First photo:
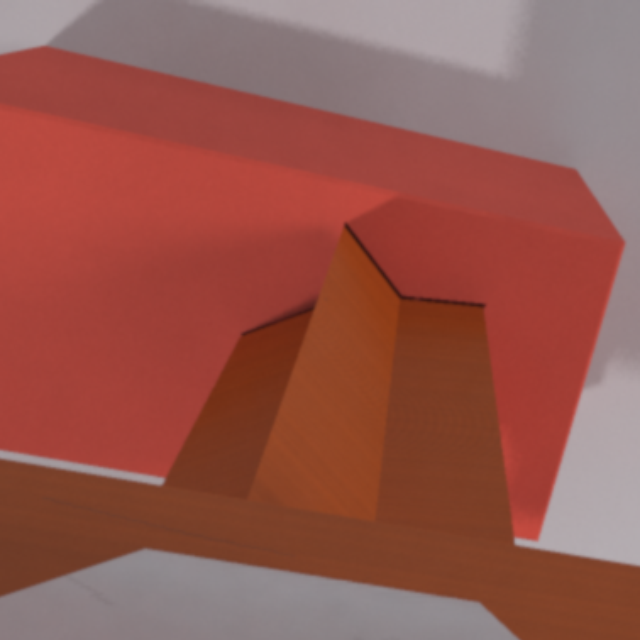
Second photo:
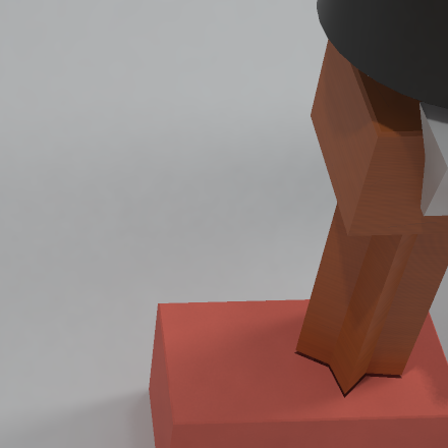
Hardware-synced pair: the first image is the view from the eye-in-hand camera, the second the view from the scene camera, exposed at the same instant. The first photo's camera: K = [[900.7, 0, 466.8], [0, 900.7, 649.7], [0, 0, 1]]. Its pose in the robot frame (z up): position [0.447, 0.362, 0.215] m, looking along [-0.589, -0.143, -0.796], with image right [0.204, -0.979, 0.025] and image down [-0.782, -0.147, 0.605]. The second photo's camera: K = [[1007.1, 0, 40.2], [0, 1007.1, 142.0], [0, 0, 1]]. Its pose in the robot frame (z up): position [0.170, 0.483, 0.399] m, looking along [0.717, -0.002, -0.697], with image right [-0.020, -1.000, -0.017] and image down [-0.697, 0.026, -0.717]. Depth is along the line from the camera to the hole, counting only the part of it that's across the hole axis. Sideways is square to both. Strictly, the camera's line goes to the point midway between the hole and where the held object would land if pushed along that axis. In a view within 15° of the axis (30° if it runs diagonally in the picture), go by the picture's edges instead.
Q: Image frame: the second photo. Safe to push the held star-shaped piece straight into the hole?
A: Yes. It's lined up and straight, so push it straight in.
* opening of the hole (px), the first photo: (369, 358)
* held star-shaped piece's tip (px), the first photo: (368, 361)
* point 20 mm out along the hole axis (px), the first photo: (361, 405)
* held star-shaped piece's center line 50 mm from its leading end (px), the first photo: (343, 505)
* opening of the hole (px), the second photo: (349, 351)
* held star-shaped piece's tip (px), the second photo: (349, 348)
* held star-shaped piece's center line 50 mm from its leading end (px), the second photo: (377, 268)
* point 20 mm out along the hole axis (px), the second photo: (359, 321)
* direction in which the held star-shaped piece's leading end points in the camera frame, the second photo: [0.02, 0.72, 0.70]
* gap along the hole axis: 1.7 mm
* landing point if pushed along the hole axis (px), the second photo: (348, 351)
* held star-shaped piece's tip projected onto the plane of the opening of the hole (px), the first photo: (368, 357)

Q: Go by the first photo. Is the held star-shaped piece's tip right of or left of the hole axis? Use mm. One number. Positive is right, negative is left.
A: -0.2
